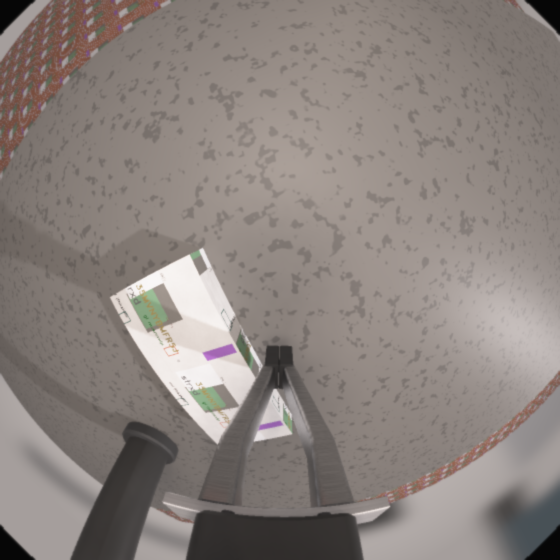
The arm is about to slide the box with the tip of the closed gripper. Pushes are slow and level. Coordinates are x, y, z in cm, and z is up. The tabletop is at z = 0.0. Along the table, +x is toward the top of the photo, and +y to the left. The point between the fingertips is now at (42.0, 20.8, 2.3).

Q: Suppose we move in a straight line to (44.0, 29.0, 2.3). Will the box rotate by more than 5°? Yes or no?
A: Yes

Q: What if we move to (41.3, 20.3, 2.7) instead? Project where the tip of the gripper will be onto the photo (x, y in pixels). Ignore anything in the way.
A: (285, 367)
